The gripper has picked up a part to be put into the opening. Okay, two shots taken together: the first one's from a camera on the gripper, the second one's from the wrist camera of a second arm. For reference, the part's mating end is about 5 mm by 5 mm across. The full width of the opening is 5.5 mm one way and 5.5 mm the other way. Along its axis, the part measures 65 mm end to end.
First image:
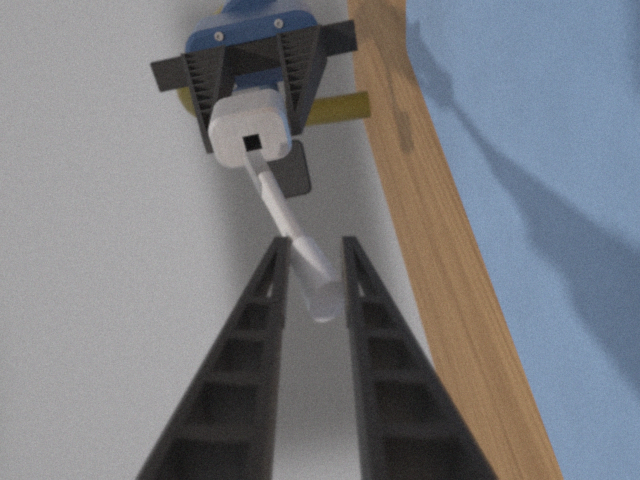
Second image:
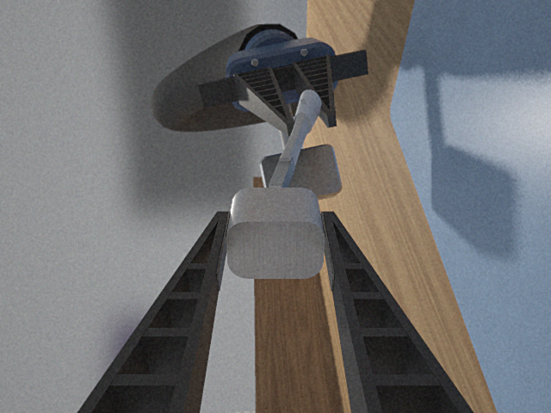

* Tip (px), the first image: [252, 157]
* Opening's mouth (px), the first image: [252, 142]
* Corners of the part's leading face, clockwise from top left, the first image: [244, 152], [259, 149], [259, 163], [244, 165]
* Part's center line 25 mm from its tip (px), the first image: [276, 202]
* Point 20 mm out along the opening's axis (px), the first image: [251, 167]
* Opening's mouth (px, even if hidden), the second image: [276, 209]
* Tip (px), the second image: [276, 191]
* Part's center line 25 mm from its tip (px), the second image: [292, 151]
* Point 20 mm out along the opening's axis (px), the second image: [276, 182]
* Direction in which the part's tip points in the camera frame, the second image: [-0.24, 0.64, -0.73]
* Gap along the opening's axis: 13 mm
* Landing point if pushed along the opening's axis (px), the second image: [276, 209]
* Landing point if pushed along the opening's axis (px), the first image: [252, 142]
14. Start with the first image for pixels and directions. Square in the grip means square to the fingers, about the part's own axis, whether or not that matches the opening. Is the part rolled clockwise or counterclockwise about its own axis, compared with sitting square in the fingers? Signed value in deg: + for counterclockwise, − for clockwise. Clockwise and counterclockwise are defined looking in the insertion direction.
-3
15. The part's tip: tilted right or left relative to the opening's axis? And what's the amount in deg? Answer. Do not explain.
17° left
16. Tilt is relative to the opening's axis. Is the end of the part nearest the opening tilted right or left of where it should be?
left
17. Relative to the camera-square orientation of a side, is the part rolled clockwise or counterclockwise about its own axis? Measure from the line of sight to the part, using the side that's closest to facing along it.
Clockwise
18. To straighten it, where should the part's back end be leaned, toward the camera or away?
It should be leaned toward the camera.
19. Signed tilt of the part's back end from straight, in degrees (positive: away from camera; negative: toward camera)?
+8°
